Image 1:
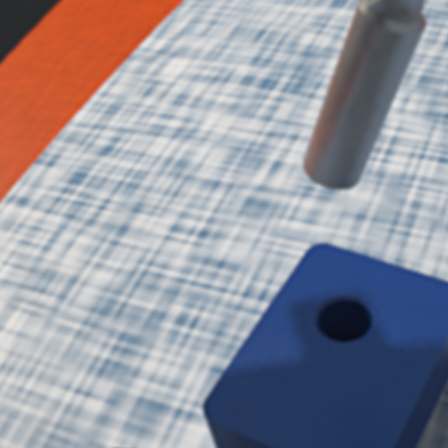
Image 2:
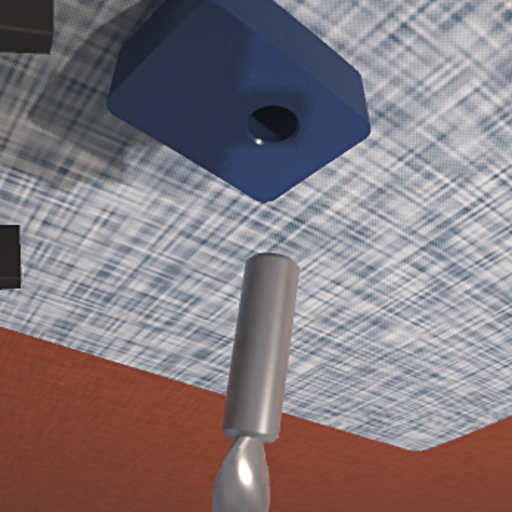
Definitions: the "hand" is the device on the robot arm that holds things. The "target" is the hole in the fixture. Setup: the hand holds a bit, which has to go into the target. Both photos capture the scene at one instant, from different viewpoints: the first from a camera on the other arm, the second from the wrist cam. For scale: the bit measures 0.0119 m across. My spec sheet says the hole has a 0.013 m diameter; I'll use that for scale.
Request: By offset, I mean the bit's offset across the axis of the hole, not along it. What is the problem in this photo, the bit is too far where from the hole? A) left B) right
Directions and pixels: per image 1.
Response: A

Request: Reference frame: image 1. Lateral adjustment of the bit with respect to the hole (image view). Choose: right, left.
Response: Right

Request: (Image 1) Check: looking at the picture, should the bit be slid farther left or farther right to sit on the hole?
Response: Farther right

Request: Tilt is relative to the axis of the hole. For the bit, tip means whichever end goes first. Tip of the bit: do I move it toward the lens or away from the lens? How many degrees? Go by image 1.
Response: Toward the lens, 4°

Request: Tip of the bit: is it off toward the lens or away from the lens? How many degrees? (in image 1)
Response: Away from the lens, 4°

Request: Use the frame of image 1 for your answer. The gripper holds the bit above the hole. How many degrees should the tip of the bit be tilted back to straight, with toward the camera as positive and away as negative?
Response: +4°

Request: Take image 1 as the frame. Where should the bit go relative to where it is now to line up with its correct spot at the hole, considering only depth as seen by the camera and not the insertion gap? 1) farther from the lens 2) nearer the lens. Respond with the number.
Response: 1

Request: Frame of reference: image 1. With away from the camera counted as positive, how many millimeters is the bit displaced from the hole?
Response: -1 mm

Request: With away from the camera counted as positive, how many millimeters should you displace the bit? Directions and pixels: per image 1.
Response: 1 mm

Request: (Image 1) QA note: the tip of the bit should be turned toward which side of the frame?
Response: Right

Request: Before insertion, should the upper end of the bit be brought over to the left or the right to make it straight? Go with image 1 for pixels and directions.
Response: left

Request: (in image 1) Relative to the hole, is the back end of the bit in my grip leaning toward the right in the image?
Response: Yes
